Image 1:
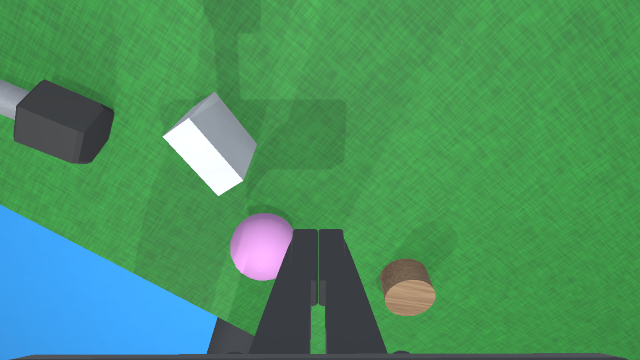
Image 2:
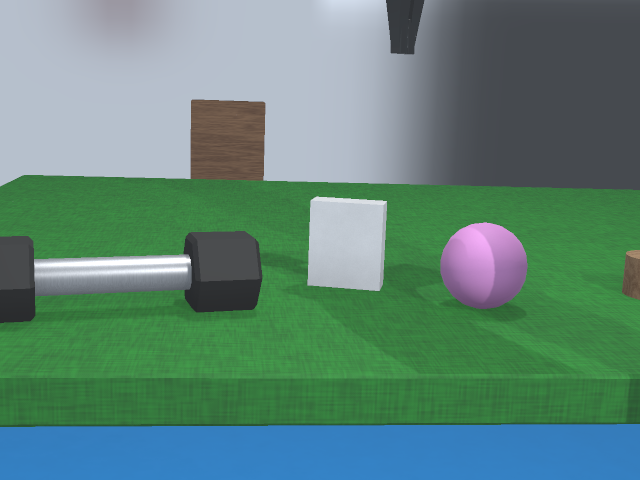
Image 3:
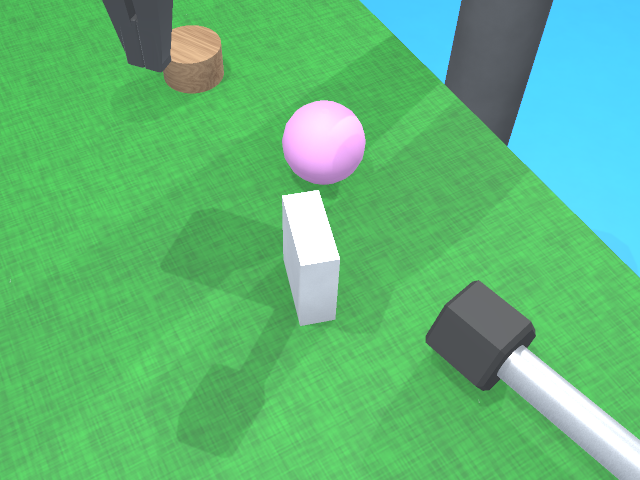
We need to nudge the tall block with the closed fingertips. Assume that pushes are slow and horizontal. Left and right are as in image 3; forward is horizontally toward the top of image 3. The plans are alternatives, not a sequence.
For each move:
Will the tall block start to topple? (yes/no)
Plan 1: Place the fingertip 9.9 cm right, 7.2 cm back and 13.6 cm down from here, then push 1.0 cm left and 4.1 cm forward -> no
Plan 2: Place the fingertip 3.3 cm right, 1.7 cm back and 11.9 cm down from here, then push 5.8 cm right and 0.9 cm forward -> yes
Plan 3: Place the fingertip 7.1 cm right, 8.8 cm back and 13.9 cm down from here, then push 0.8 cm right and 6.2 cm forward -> no
